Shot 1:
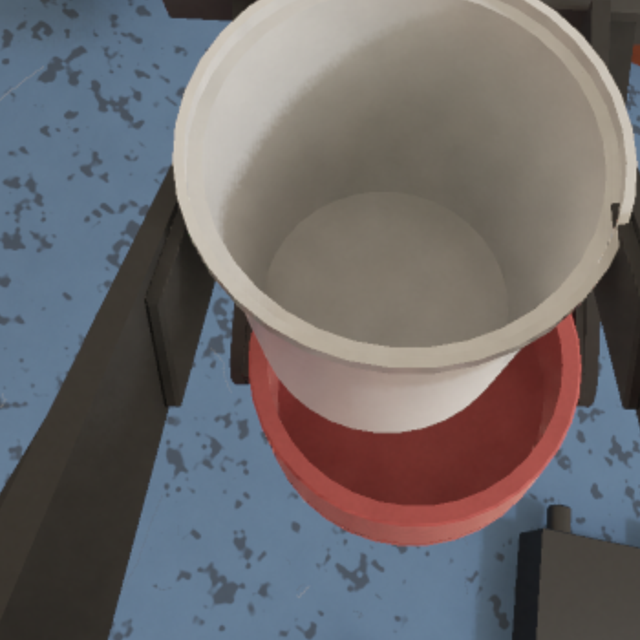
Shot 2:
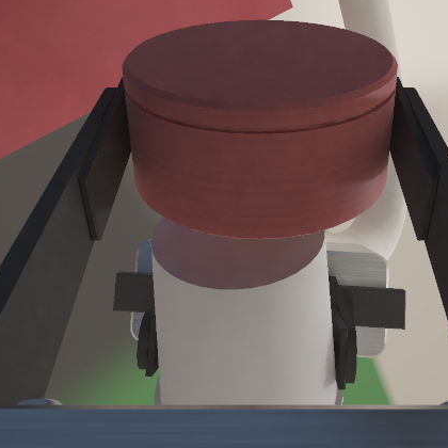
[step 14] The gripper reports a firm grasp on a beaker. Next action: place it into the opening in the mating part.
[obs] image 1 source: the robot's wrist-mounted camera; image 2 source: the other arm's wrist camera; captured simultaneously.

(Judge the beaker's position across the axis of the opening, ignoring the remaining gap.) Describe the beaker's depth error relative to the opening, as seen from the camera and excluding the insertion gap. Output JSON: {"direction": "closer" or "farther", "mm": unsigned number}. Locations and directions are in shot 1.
{"direction": "farther", "mm": 3}
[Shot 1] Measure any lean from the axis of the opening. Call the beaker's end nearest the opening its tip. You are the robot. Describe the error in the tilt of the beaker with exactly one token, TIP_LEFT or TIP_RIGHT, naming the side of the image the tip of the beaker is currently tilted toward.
TIP_LEFT
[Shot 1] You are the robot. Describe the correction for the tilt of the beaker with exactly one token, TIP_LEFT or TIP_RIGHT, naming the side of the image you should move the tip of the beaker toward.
TIP_RIGHT
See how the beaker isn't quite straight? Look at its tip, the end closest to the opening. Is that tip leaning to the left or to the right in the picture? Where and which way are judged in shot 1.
Left
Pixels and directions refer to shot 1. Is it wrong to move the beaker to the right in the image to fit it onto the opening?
No
